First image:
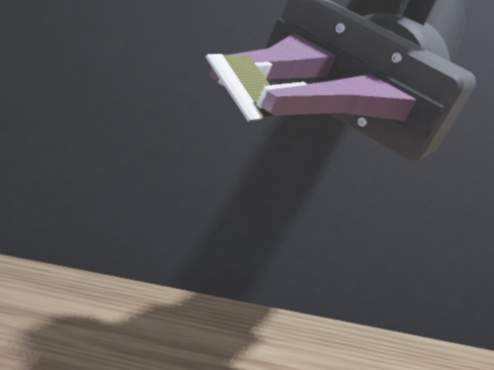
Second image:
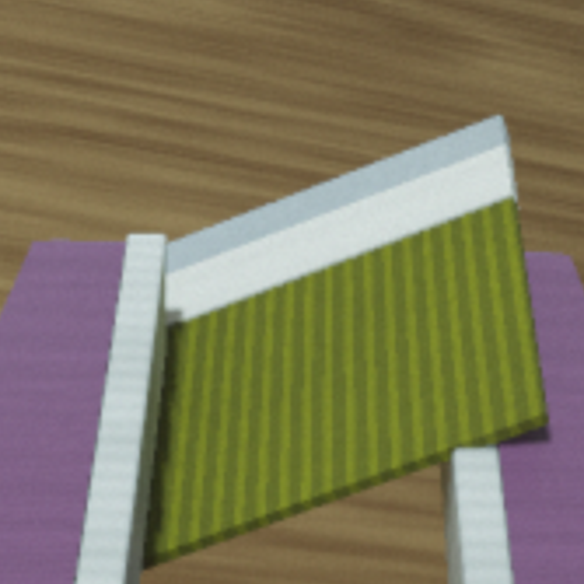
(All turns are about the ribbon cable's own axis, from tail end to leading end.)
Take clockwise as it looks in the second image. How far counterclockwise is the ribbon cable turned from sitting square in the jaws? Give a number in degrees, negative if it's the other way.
25
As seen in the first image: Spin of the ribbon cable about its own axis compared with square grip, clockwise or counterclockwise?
Clockwise
